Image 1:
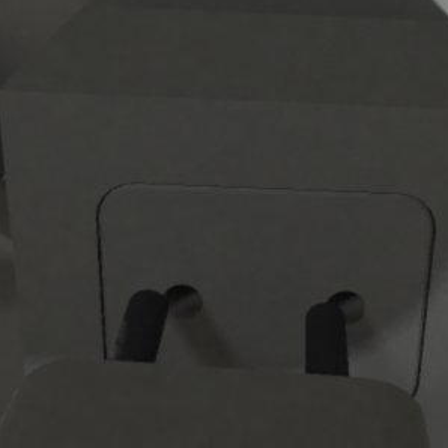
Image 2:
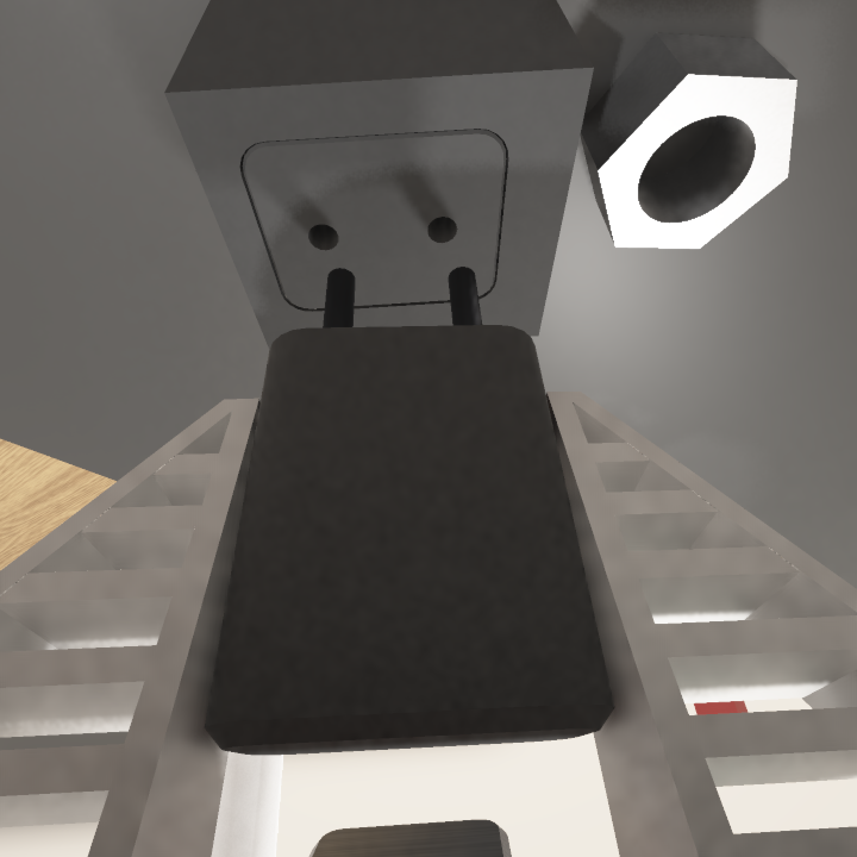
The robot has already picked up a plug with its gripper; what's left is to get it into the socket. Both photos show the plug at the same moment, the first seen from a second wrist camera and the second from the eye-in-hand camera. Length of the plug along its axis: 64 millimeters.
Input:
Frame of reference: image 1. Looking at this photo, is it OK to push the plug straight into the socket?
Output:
Not yet. Turn the plug 3° anticlockwise, as seen from its back end. Move the plug 2.9 mm to the right and 3.4 mm further from the camera. Then slide it straight in.
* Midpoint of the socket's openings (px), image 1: [264, 305]
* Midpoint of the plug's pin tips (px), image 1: [237, 310]
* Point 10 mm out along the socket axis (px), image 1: [258, 361]
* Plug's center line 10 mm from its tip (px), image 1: [229, 372]
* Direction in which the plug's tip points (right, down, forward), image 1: [-0.01, -0.35, 0.93]
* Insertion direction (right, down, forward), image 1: [0.00, -0.35, 0.94]
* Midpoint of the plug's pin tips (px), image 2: [401, 276]
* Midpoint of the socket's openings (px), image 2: [383, 233]
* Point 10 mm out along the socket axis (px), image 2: [383, 274]
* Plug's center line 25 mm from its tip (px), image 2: [405, 401]
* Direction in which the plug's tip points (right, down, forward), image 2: [-0.05, -0.82, 0.56]
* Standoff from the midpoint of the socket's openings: 6.2 mm
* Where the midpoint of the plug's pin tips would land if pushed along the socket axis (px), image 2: [400, 251]
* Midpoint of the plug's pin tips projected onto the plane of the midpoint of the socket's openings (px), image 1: [242, 277]
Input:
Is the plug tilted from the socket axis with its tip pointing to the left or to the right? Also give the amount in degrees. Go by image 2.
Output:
1° right
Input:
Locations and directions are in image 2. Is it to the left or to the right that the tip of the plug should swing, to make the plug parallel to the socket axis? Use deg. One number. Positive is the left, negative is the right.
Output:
+1
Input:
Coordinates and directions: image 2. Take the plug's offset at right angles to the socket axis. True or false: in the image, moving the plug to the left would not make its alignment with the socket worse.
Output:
True
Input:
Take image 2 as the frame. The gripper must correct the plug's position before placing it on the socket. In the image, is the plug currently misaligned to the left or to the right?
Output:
To the right
